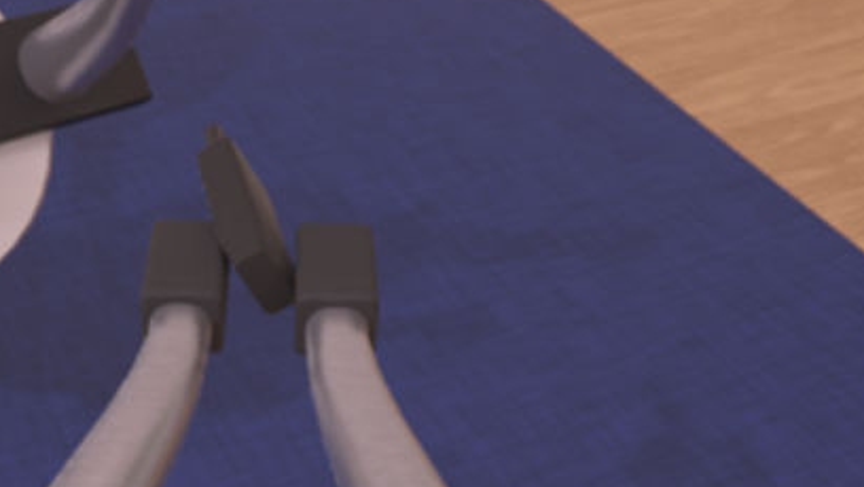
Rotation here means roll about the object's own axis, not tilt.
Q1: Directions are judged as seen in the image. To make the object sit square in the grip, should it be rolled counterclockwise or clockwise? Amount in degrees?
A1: Clockwise, 29°
